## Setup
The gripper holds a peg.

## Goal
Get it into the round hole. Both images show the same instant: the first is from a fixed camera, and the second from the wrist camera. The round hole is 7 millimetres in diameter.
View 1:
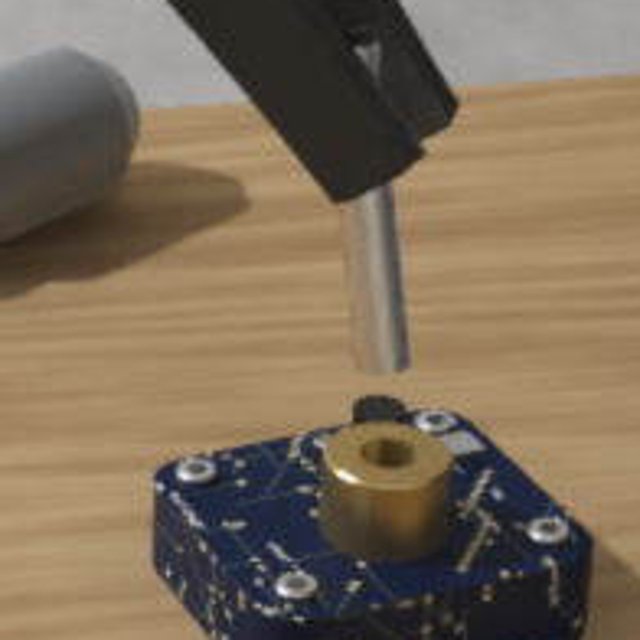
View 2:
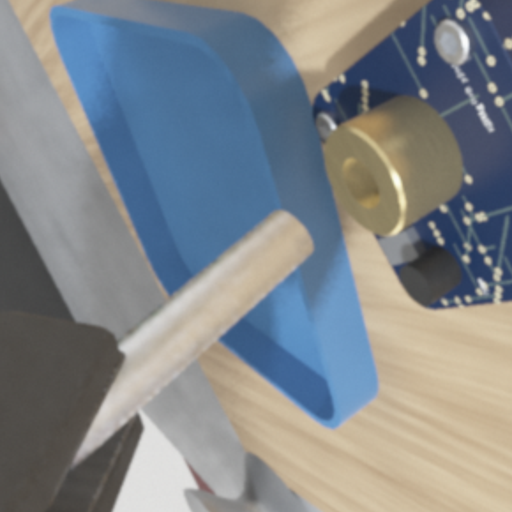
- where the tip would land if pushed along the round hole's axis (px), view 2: [367, 189]
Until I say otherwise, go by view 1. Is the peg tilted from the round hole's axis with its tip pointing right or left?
right
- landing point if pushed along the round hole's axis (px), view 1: [377, 450]
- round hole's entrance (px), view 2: [360, 183]
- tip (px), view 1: [382, 364]
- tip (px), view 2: [291, 233]
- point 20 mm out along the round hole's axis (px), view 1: [396, 308]
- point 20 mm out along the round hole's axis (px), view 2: [226, 259]
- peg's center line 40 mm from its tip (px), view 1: [350, 46]
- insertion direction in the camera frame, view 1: [0.04, 0.90, 0.44]
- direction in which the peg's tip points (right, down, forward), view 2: [0.60, -0.59, 0.54]
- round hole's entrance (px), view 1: [388, 453]
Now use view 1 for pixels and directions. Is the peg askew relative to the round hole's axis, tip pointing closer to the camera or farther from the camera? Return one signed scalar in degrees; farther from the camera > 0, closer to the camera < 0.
-6
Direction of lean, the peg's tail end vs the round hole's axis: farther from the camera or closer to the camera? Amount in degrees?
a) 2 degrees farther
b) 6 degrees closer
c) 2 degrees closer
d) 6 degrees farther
d
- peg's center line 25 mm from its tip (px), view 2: [117, 383]
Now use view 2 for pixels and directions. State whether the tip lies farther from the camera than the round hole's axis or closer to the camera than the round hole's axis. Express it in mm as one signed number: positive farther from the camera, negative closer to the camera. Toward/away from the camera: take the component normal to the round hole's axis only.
-0.8
